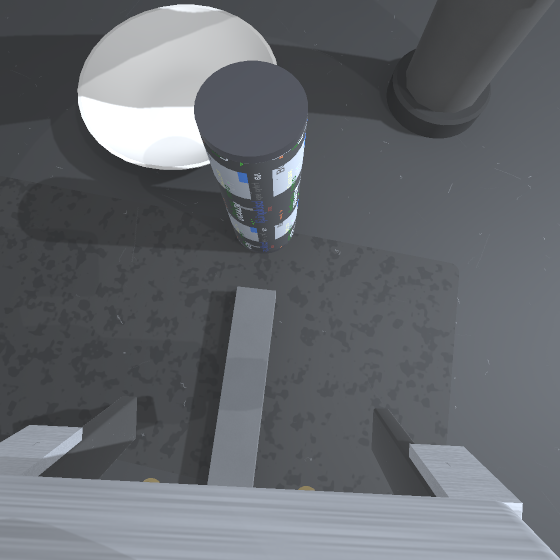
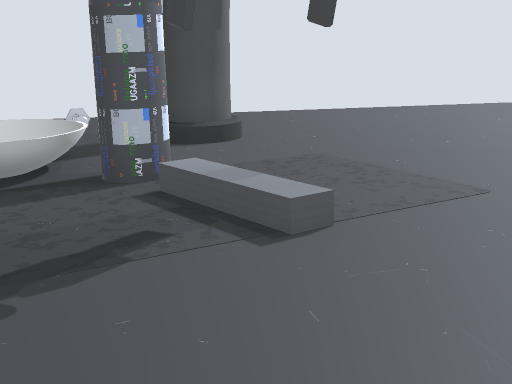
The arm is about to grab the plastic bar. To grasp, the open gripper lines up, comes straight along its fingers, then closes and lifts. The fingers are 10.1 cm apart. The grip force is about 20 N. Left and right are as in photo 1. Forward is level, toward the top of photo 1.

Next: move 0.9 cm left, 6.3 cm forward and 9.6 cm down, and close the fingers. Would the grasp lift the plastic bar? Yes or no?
Yes

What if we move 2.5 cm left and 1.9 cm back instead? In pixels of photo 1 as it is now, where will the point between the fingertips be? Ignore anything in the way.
(193, 471)

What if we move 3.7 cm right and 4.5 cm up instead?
(367, 451)
